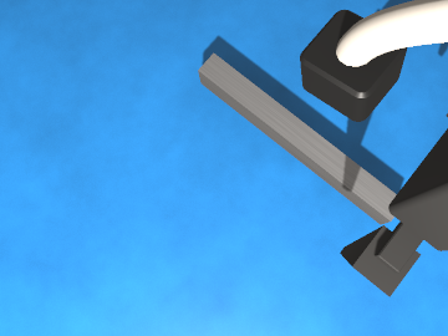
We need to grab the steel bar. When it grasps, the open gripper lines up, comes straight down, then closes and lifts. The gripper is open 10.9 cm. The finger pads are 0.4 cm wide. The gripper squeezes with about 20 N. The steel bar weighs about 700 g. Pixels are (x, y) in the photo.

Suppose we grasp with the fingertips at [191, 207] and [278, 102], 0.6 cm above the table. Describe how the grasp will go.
It swings in the fingers, since they grip too far from its center of mass.
